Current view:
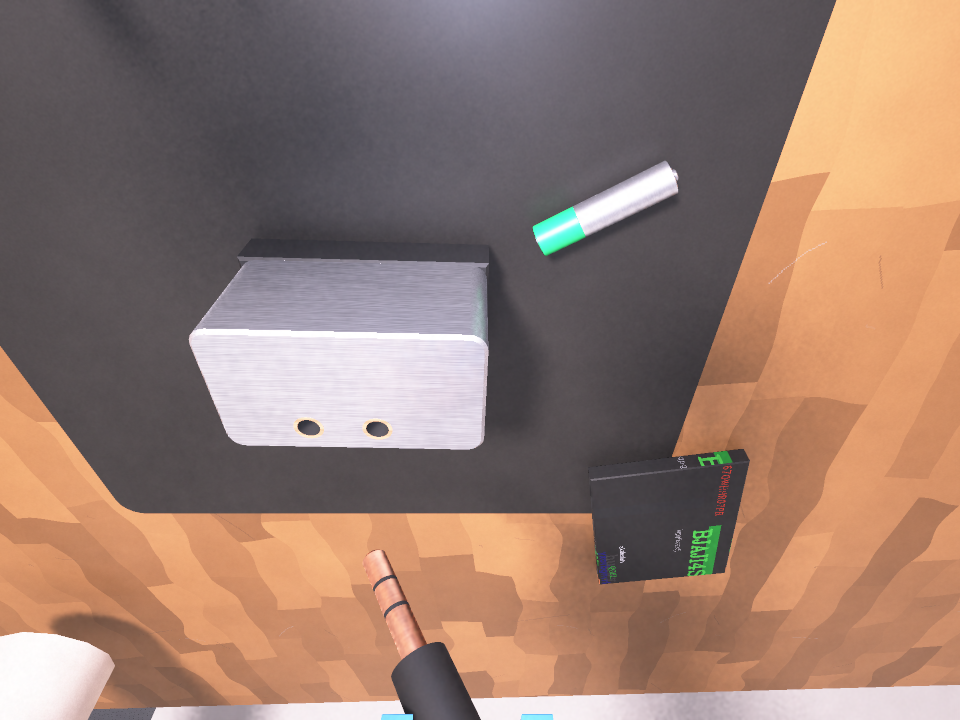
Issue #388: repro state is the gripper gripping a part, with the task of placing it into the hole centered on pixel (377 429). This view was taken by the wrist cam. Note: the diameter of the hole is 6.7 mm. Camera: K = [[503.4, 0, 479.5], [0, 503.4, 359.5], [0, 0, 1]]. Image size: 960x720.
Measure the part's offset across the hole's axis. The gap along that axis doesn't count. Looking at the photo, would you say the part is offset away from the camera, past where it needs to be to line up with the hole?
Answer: Yes
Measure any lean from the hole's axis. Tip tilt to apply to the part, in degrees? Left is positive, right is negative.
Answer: -28°
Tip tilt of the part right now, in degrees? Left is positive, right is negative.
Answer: +28°
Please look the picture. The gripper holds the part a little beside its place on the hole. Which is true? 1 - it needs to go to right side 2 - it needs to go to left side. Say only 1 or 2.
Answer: 2
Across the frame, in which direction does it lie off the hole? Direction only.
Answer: right
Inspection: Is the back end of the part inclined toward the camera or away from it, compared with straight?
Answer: The back end is inclined 10° toward the camera.
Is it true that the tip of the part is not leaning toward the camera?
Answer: Yes
